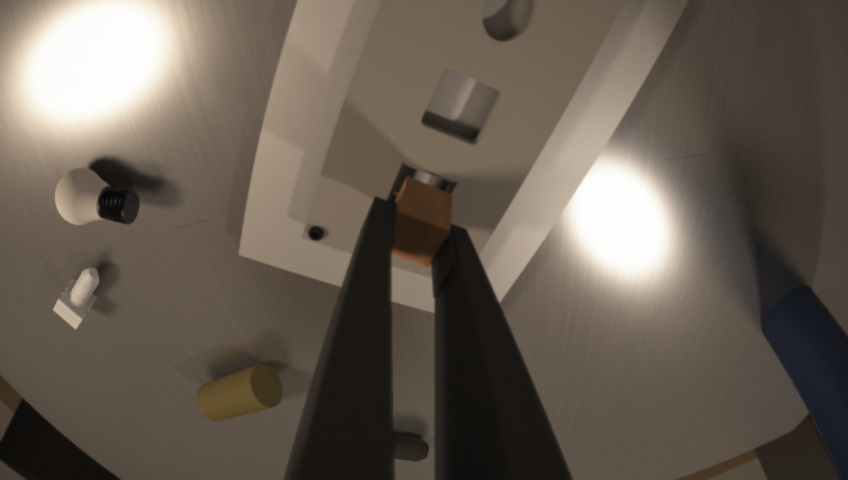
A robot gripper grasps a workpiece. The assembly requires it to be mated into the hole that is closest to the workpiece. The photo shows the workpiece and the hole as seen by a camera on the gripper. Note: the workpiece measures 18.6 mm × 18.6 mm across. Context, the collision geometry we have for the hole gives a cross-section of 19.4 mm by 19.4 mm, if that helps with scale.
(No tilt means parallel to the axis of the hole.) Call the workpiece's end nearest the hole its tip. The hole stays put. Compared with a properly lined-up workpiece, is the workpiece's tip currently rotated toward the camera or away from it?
The tip is rotated 2° toward the camera.
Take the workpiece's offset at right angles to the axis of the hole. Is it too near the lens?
No
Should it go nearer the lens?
Yes
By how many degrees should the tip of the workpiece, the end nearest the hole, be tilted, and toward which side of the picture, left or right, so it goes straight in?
6° to the left
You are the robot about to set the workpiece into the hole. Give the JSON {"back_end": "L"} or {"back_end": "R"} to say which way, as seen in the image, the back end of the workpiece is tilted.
{"back_end": "L"}
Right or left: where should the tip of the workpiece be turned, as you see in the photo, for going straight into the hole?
left
